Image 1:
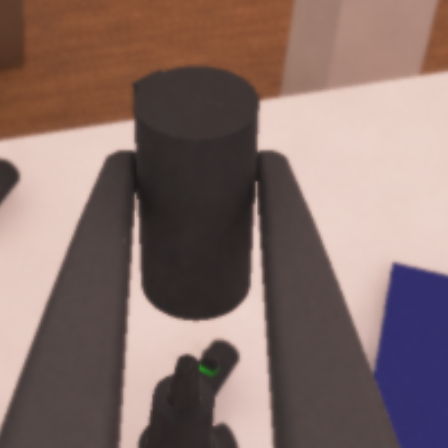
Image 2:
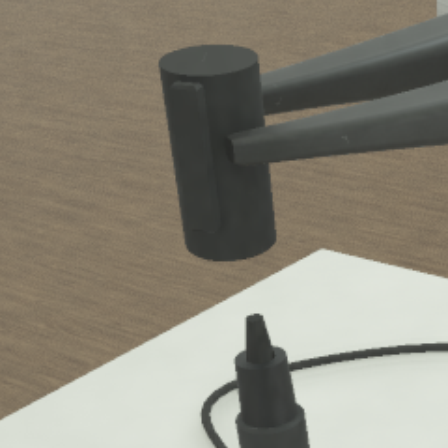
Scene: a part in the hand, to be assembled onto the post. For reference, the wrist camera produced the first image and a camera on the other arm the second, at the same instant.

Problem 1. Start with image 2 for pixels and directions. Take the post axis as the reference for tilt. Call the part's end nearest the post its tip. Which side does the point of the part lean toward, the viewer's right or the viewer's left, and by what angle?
The viewer's left, 2°
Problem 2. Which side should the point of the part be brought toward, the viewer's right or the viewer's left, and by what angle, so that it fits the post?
The viewer's right, 2°
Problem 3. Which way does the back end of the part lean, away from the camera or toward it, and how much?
Toward the camera, 4 degrees.
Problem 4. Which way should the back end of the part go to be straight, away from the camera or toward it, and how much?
Away from the camera, 4 degrees.
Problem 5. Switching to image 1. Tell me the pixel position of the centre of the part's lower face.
[195, 281]
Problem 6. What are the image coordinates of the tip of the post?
[187, 362]
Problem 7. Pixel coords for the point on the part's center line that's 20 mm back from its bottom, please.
[196, 172]
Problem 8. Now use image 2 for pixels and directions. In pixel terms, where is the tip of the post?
[254, 317]
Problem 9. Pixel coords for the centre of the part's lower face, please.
[231, 242]
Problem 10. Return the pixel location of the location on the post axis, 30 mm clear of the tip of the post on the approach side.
[228, 155]
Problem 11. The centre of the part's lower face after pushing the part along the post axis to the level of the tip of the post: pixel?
[244, 320]
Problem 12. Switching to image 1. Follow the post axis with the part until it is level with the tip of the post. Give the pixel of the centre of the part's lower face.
[188, 352]
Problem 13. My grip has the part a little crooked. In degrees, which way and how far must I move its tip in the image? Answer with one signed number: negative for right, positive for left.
4°
